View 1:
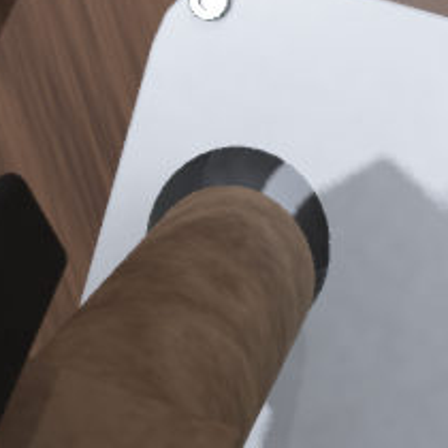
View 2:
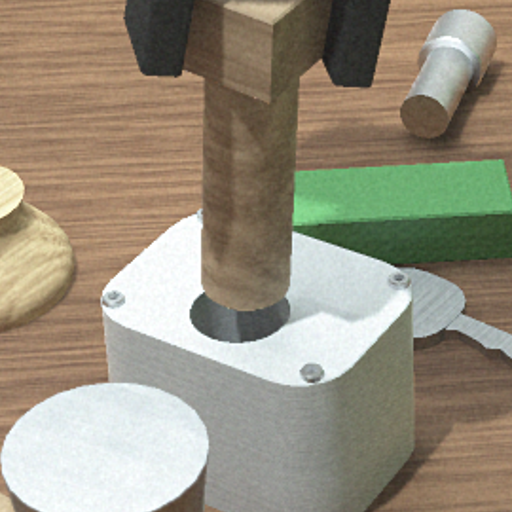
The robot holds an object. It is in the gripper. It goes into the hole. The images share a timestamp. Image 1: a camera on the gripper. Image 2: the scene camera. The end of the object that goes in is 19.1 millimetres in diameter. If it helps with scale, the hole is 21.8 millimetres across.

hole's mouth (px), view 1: [237, 244]
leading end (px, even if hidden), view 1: [233, 268]
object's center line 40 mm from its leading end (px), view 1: [128, 422]
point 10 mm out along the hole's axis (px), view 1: [219, 264]
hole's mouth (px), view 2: [239, 311]
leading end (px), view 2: [245, 288]
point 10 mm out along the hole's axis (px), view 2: [237, 273]
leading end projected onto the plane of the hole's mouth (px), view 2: [246, 310]
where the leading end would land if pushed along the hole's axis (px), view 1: [243, 256]

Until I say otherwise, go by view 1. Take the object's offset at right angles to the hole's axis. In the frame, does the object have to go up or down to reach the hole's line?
It has to go up in the frame.

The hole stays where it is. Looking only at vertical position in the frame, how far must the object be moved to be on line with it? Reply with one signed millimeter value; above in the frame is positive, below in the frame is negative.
+1.3 mm

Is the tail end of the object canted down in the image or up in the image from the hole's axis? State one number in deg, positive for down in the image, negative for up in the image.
+4.9

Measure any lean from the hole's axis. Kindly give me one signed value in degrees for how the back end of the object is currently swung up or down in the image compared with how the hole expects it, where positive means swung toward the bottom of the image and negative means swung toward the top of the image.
+4.9°

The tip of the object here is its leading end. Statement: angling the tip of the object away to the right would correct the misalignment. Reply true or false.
false

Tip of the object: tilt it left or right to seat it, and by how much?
Left by 1.7°

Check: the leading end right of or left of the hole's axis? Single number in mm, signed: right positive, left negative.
+0.7

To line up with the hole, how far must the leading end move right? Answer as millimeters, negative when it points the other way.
-0.7

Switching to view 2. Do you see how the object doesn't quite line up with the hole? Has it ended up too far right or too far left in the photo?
It's ended up too far right.

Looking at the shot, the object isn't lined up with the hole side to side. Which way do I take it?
Left
